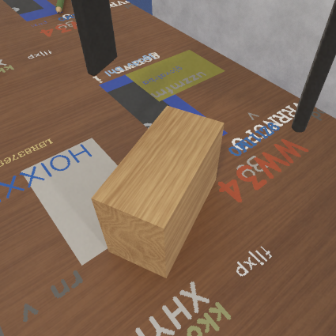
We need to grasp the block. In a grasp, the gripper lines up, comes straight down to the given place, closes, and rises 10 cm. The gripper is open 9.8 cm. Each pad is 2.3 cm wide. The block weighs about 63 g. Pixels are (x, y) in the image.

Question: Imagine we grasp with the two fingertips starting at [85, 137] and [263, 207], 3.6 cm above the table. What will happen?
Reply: It's held firmly, and lifts cleanly.
